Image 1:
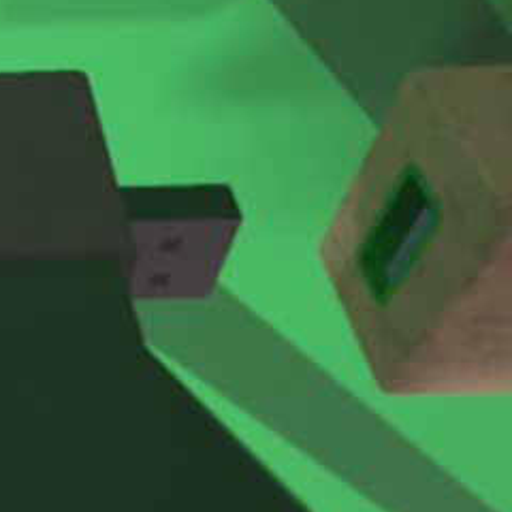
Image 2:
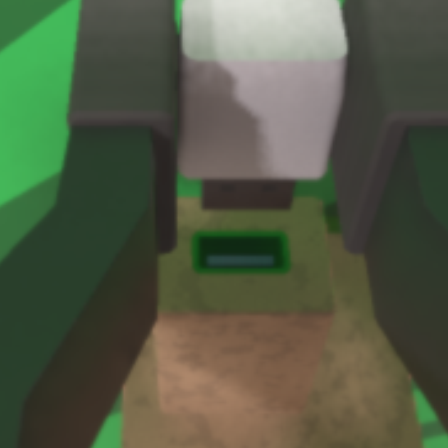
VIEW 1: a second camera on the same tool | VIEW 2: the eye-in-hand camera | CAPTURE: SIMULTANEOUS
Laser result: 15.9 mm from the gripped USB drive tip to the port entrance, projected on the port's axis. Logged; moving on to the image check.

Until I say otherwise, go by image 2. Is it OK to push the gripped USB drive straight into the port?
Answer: Yes. It's lined up and straight, so guide it straight in.
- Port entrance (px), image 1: (395, 237)
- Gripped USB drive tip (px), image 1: (220, 242)
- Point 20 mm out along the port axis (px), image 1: (176, 243)
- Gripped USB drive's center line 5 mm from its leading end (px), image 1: (166, 243)
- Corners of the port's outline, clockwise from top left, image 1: (411, 170), (436, 213), (380, 300), (359, 258)
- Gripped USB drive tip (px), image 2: (245, 195)
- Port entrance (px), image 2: (240, 251)
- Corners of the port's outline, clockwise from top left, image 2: (197, 236), (281, 236), (284, 268), (198, 268)
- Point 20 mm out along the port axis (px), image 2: (247, 180)
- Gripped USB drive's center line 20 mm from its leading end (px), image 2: (254, 106)
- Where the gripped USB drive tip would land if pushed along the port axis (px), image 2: (239, 251)
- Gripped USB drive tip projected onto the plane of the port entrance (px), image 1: (394, 237)
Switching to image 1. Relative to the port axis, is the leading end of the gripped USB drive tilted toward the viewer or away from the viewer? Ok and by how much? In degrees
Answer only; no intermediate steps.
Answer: 0 deg
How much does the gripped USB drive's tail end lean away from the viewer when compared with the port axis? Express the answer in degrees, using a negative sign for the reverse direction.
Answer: 0
